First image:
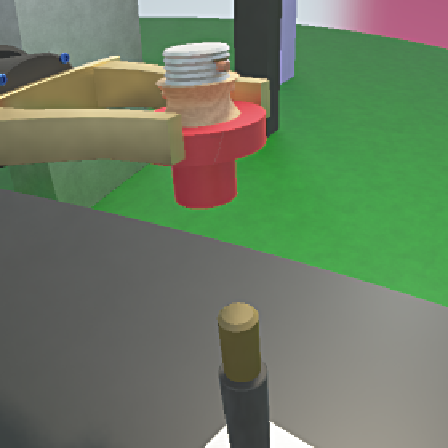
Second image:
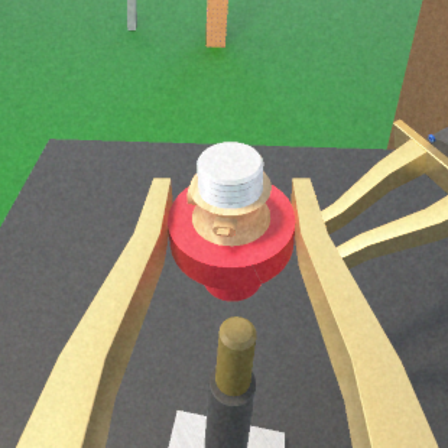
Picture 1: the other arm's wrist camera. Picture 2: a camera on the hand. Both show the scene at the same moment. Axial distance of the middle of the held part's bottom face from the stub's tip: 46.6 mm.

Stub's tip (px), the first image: (237, 313)
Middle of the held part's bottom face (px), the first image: (206, 195)
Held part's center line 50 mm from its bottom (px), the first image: (196, 57)
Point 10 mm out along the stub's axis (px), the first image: (235, 294)
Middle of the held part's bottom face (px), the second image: (232, 275)
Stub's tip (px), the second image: (238, 329)
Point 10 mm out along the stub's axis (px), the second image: (239, 313)
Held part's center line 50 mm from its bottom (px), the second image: (230, 168)
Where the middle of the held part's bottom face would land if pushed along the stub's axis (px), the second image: (224, 359)
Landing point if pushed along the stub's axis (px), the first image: (216, 294)

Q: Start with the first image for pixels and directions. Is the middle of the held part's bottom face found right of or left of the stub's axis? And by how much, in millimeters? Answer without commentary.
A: Left, 7.7 mm

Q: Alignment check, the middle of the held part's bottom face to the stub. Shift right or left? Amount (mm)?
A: Right, 7.7 mm

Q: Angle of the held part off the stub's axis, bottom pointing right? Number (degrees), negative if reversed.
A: 0.1

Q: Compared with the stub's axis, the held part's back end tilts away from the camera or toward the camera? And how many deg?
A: Away, 6.1°

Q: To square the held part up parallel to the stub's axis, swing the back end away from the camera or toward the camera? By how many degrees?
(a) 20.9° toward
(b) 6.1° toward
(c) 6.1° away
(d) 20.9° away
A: b

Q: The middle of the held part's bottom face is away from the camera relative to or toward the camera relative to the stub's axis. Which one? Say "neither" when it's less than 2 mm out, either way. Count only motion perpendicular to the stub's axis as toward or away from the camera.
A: Away

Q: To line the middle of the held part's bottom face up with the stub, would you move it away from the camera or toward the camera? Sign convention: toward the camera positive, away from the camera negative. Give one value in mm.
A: 12.9
